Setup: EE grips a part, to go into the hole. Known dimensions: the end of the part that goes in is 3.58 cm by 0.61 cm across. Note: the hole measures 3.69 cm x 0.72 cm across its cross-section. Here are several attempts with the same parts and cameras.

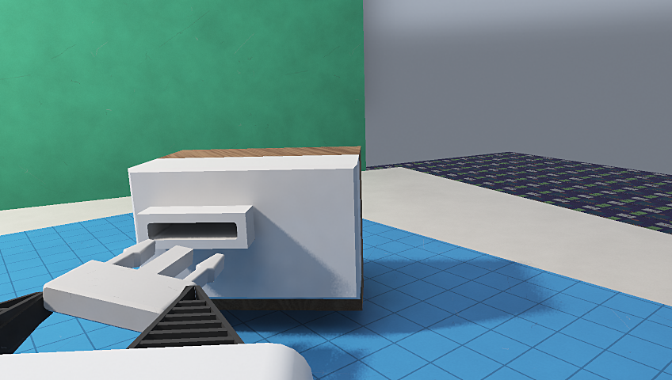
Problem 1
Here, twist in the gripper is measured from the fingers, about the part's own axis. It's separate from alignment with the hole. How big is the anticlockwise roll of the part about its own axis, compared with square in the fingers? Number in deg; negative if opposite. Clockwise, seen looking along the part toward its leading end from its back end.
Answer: -9.6
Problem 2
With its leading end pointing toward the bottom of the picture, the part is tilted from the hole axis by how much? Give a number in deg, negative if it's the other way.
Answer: -0.2
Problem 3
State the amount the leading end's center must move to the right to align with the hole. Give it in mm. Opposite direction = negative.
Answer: -0.4

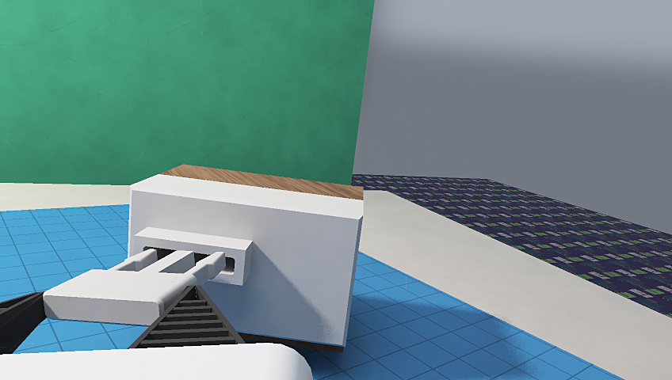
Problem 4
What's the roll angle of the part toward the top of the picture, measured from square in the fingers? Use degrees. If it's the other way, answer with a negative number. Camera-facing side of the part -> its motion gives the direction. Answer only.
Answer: -0.3
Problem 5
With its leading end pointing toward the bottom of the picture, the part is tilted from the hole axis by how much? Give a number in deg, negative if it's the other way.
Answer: 1.2
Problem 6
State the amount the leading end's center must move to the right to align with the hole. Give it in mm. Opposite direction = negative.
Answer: -0.8

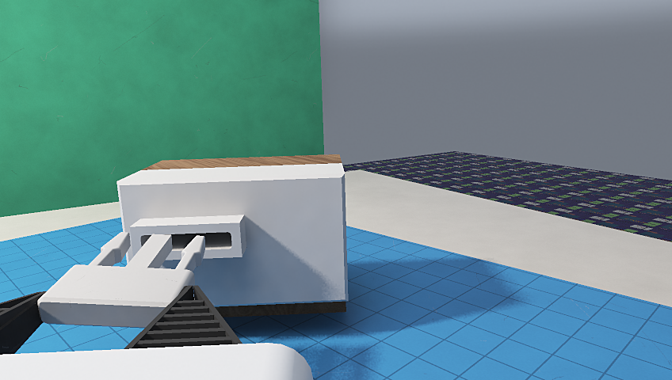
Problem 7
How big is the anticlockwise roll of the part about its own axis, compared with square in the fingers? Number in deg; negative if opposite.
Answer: -4.7
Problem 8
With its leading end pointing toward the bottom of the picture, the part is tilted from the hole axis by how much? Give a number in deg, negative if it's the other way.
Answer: -7.6
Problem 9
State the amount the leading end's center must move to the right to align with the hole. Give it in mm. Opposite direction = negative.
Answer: 5.5
